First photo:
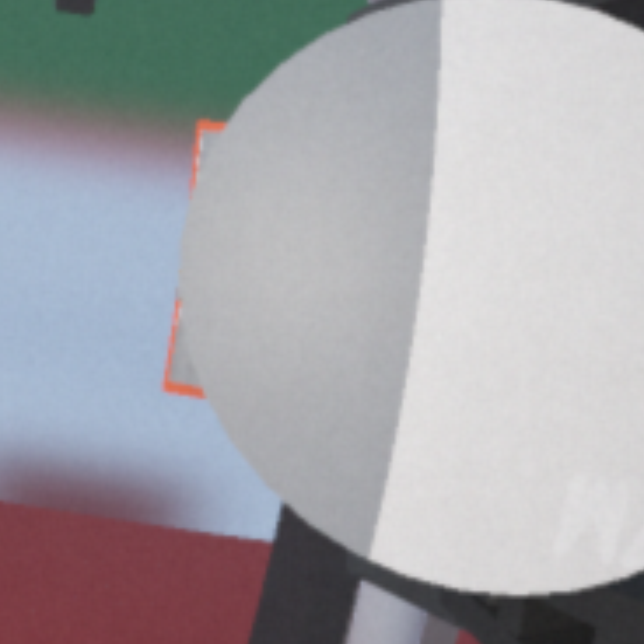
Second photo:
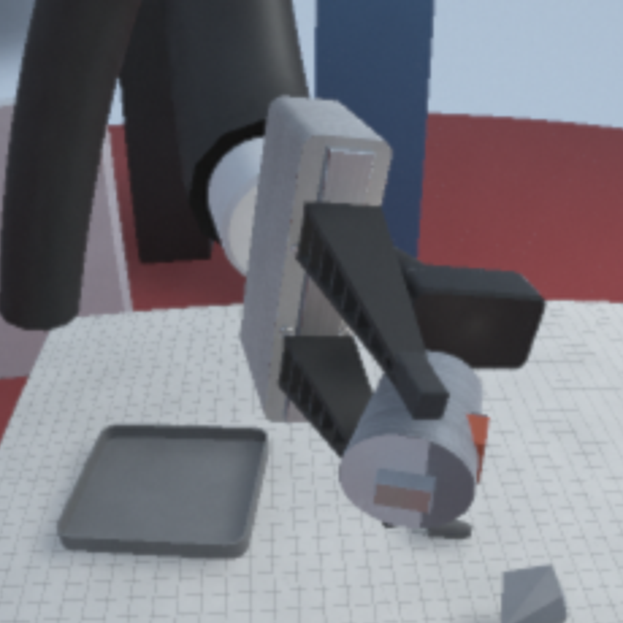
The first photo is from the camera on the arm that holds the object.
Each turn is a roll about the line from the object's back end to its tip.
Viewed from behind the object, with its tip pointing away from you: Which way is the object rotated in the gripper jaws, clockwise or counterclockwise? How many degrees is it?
8 deg clockwise
